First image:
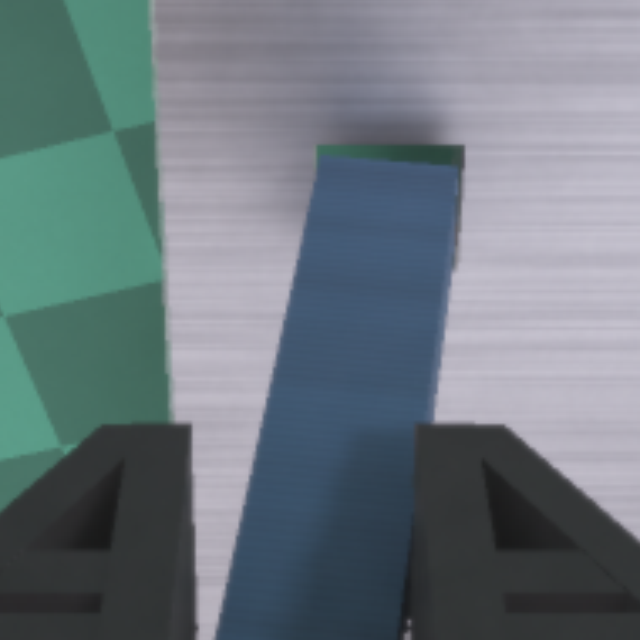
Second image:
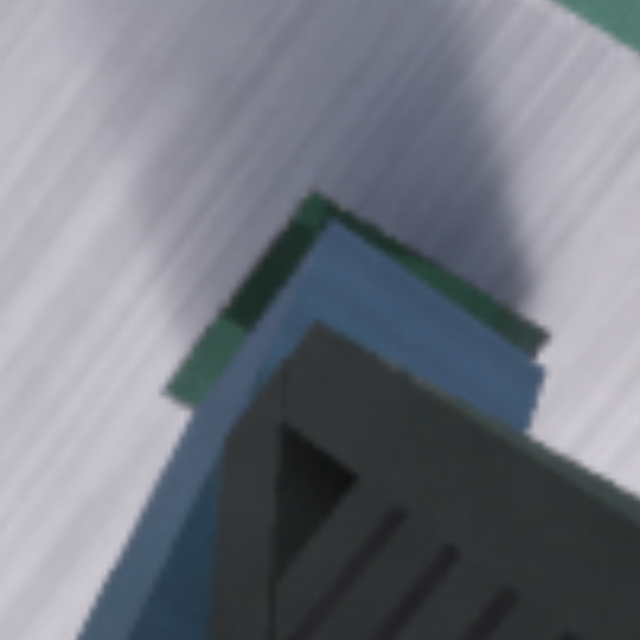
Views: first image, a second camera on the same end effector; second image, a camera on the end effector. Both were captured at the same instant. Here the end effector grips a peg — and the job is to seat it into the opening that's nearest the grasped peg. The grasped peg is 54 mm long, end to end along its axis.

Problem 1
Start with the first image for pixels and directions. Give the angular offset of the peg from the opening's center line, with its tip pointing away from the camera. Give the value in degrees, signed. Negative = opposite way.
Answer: -9

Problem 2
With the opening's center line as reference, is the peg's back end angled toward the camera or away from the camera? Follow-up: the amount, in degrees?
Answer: Away, 9°

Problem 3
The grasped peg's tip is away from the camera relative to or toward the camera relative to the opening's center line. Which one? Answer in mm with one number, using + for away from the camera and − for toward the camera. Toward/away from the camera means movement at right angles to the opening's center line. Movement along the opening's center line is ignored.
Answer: -0.7

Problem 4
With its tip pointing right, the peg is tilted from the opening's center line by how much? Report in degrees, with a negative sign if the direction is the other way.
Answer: 9

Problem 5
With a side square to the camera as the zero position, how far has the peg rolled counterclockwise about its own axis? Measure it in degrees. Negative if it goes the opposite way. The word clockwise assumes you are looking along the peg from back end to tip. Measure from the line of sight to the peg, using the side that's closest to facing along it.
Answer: 6

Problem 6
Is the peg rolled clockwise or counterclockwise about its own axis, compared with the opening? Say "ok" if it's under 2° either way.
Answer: ok
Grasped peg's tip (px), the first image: (387, 213)
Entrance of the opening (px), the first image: (387, 209)
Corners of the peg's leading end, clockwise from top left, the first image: (319, 154), (458, 166), (453, 268), (320, 256)
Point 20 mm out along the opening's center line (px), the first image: (399, 381)
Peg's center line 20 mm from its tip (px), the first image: (351, 427)
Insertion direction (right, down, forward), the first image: [0.00, -0.54, 0.84]
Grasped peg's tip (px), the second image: (367, 395)
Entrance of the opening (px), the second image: (354, 363)
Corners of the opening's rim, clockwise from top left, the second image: (312, 192), (548, 335), (394, 529), (163, 392)
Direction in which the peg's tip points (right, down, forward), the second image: [0.15, -0.36, 0.92]
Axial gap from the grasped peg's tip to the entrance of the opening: 1.6 mm
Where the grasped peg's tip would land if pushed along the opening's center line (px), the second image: (370, 372)
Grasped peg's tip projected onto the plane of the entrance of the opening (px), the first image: (386, 200)
